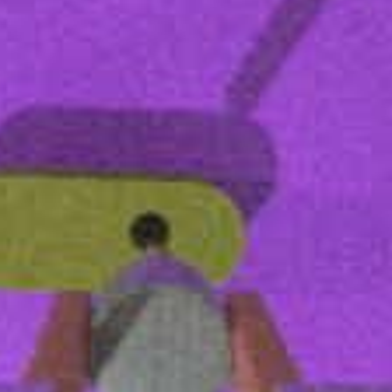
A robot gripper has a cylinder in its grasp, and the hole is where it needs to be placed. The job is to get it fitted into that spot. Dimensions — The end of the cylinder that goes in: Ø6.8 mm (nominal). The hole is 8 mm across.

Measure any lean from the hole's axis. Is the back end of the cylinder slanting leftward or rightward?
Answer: It slants leftward.
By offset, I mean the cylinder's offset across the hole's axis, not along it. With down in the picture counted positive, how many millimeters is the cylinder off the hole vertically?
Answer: 2.1 mm
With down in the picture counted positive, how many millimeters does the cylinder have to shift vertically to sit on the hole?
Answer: -2.1 mm
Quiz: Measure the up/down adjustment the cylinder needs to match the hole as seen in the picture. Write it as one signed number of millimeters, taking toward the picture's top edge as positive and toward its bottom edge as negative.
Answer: +2.1 mm
